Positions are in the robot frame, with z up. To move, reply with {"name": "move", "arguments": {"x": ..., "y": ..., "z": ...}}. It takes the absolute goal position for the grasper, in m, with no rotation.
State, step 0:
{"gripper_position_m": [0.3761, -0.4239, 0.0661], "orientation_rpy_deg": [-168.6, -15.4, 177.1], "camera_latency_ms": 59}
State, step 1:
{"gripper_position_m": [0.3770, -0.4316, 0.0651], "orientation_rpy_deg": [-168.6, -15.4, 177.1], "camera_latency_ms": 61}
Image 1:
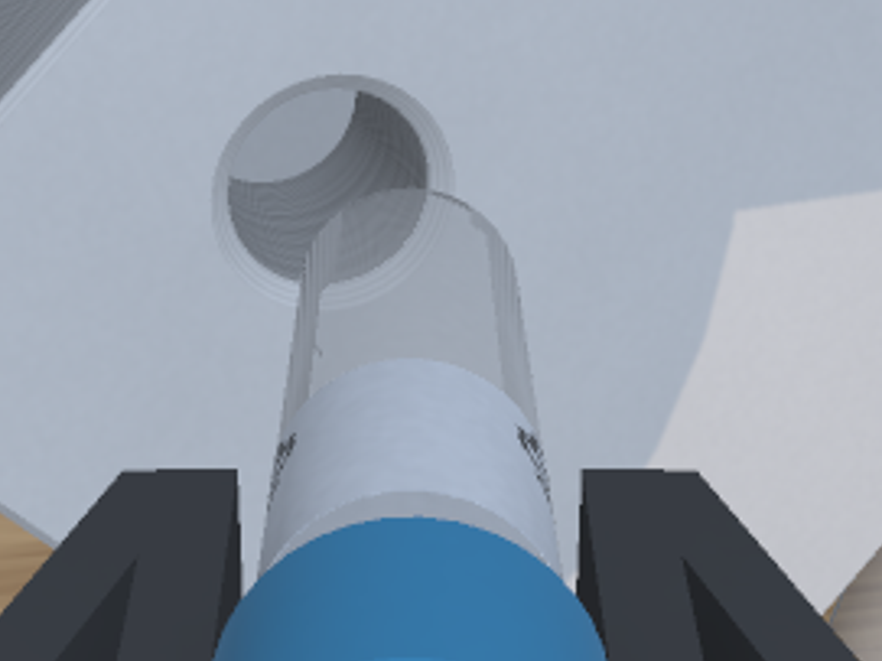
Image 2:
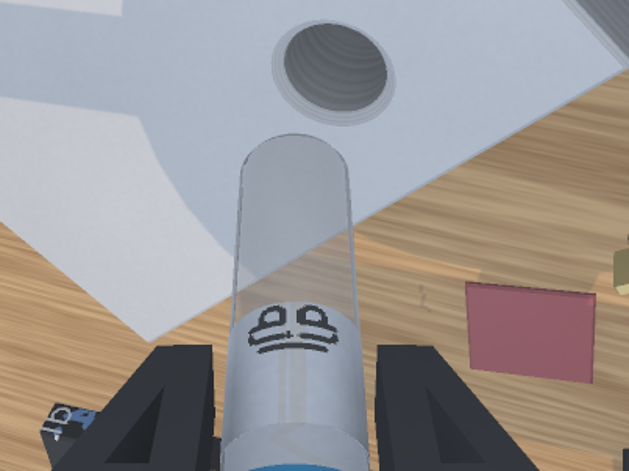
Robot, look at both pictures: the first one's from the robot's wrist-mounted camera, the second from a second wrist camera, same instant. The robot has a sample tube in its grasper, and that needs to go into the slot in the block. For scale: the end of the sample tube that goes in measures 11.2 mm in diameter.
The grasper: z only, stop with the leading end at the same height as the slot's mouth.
{"name": "move", "arguments": {"x": 0.3770, "y": -0.4316, "z": 0.0486}}
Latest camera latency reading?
61 ms
